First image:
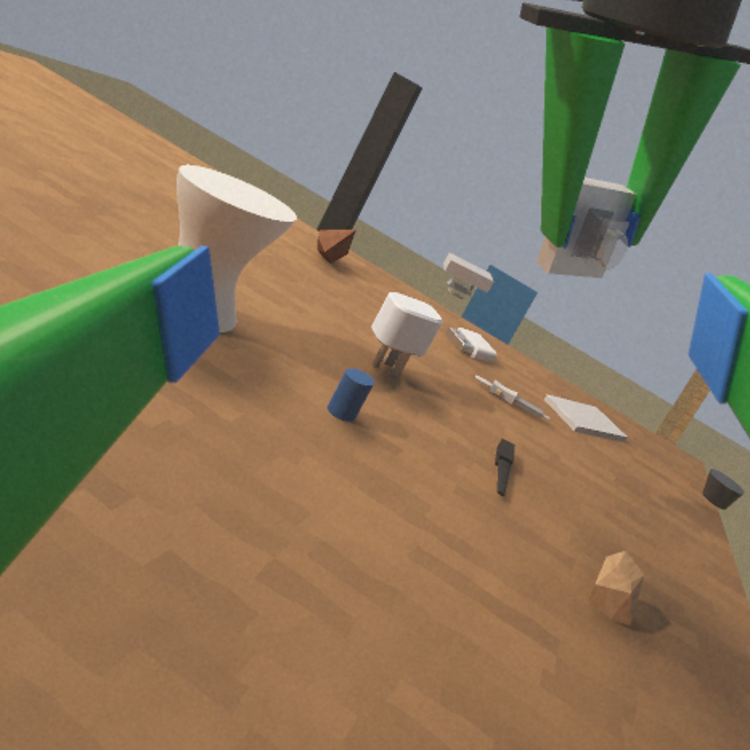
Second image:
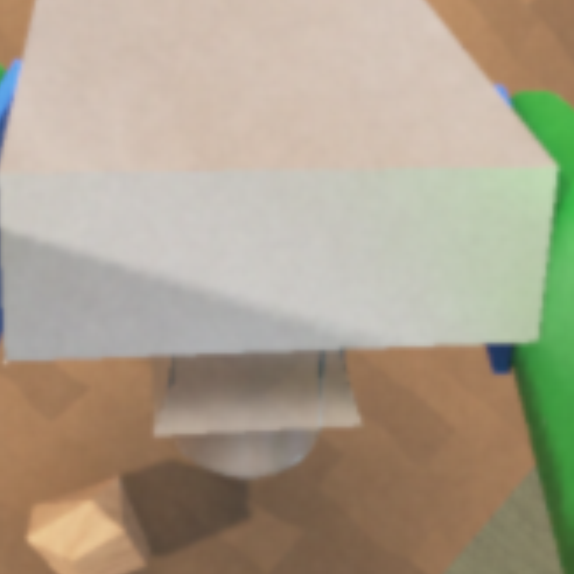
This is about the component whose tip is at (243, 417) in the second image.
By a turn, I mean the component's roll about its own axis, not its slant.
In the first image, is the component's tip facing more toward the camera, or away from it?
Toward
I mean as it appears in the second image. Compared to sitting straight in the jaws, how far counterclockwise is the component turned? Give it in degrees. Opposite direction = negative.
7.3
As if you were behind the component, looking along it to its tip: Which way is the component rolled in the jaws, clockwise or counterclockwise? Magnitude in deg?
7.3° counterclockwise
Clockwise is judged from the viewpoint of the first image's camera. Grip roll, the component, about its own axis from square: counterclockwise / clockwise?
Clockwise
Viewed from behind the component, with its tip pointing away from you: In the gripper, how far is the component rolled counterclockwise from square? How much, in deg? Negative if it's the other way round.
7.3
